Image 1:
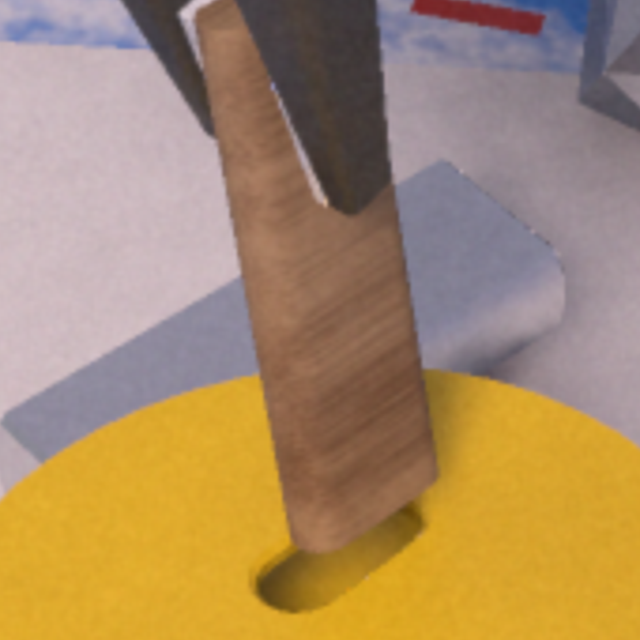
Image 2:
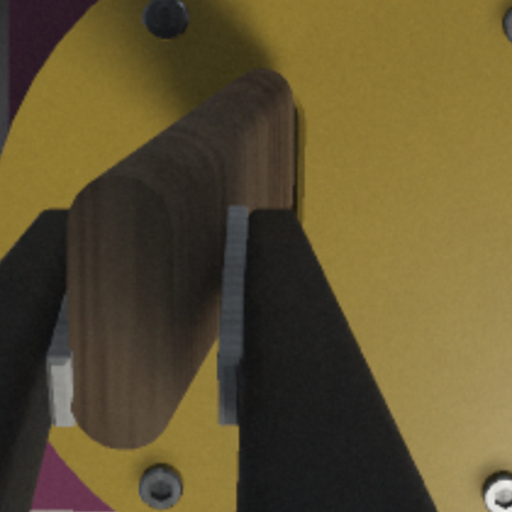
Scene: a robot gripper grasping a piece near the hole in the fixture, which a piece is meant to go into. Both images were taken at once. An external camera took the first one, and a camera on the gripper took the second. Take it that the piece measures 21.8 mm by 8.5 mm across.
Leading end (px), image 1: (364,503)
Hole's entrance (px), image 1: (340,545)
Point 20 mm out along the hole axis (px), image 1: (327,424)
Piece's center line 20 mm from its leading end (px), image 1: (341,366)
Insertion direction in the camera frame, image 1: [0.05, 0.78, 0.63]
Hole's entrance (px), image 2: (260,170)
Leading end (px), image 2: (262,147)
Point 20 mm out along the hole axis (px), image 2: (258,212)
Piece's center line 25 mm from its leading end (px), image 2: (228,187)
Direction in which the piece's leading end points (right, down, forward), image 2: [0.16, -0.06, 0.99]
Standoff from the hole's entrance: 4.2 mm
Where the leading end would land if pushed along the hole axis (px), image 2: (262,140)
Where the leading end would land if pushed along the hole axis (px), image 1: (367,527)
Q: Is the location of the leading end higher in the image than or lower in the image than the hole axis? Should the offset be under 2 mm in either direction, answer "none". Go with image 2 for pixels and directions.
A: Higher
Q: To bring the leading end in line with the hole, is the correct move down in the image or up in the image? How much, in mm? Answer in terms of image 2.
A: 4.3 mm down
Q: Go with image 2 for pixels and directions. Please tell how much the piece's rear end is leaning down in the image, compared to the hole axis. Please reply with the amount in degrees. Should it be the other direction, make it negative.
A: -3
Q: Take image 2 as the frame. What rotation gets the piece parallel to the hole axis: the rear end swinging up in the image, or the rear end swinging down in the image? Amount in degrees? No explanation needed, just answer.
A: 3° down
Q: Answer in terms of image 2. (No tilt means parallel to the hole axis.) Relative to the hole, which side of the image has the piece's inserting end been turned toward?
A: Right
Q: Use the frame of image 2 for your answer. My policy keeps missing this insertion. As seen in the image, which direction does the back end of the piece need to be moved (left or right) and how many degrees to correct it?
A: Right, 9 degrees
